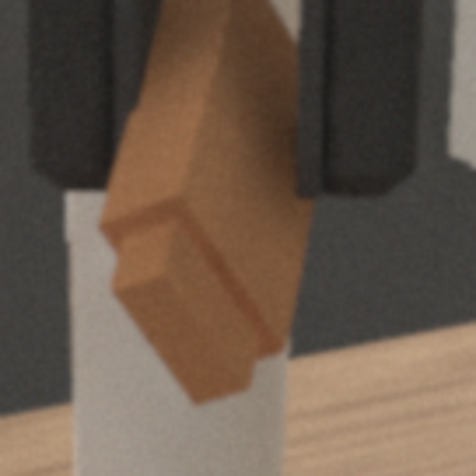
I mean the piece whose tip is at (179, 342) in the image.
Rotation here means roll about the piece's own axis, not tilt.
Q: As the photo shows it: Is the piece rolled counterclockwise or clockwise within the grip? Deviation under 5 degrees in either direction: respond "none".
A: counterclockwise

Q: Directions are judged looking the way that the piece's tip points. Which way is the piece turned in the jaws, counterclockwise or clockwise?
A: clockwise

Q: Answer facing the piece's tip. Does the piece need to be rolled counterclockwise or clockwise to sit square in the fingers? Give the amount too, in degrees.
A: clockwise, 26 degrees

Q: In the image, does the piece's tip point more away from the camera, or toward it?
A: toward
